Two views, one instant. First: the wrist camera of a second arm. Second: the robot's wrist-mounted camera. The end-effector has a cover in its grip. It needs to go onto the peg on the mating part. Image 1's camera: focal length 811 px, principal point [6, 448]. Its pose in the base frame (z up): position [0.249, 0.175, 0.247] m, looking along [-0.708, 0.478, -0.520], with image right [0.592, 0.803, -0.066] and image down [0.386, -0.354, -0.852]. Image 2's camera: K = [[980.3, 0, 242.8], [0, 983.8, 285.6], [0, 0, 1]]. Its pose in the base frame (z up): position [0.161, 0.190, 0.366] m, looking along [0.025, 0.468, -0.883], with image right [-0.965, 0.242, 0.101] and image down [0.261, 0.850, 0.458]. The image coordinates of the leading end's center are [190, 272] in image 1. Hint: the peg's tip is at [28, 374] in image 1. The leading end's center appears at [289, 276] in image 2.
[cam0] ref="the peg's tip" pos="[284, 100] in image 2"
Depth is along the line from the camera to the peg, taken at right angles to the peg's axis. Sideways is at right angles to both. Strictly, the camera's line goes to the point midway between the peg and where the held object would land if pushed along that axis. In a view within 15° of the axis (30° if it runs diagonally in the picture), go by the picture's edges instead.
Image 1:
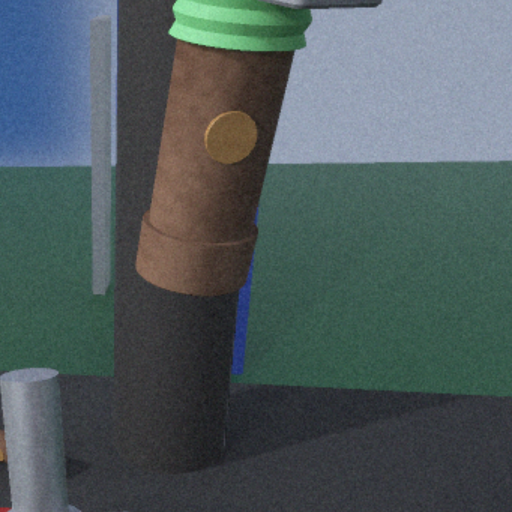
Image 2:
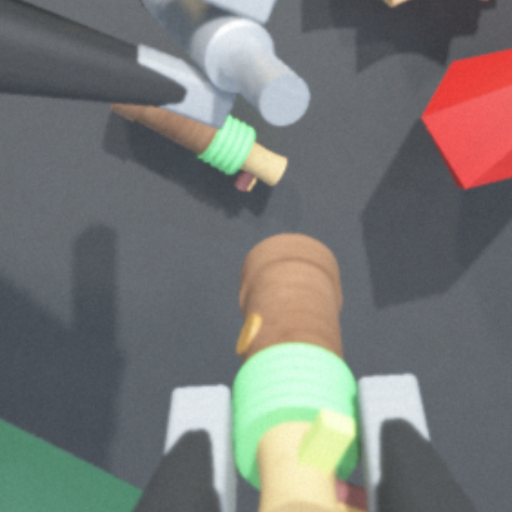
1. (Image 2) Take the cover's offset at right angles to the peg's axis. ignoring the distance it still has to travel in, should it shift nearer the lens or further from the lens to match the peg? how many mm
nearer the lens, 22.2 mm
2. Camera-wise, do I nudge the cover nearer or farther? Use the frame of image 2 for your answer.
nearer
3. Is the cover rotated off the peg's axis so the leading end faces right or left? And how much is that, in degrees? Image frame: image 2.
15.9 degrees right
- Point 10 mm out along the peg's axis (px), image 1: [23, 316]
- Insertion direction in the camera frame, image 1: [0.09, 0.94, 0.31]
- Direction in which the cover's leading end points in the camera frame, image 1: [-0.05, 0.81, 0.59]
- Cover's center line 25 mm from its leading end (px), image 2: [292, 351]
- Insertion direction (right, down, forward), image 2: [-0.32, -0.49, 0.81]
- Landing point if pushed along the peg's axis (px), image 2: [266, 244]
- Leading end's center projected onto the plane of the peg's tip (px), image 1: [191, 349]
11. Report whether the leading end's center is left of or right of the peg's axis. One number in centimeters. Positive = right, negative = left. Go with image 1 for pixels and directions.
2.83
